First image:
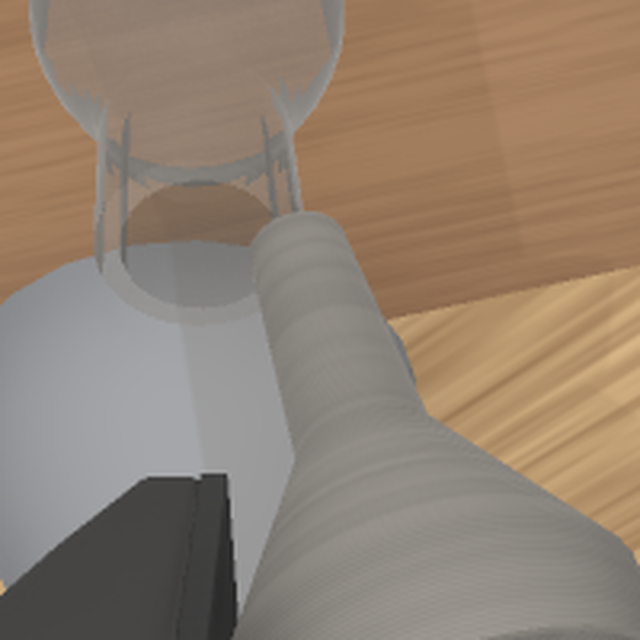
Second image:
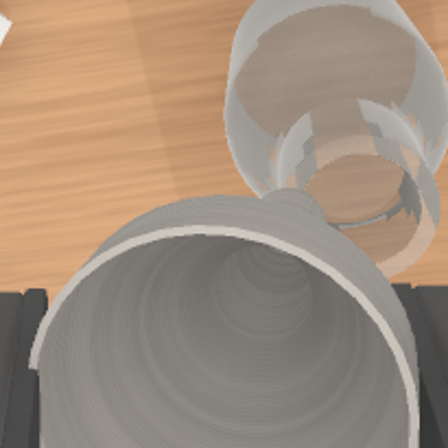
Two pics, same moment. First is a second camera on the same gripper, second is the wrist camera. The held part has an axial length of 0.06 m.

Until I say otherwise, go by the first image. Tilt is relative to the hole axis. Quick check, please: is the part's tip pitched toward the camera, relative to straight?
Yes

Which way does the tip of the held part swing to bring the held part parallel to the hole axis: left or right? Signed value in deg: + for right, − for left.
8.0

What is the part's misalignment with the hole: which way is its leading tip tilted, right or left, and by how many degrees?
Left, 8.0 degrees

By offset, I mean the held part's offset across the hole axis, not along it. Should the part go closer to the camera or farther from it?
Farther

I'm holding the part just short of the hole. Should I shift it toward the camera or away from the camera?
I should shift it away from the camera.
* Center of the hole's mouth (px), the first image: x=201, y=247
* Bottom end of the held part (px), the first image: x=297, y=249
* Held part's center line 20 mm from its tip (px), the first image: x=343, y=384
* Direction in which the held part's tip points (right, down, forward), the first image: [-0.26, -0.71, 0.66]
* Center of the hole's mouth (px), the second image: x=359, y=211
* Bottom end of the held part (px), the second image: x=289, y=223
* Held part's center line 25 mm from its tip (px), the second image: x=266, y=282
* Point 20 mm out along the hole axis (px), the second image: x=373, y=266
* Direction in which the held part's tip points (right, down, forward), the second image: [0.23, -0.26, 0.94]
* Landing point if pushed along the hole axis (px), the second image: x=288, y=215
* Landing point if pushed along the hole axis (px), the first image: x=295, y=232

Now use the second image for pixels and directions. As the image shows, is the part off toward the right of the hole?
No
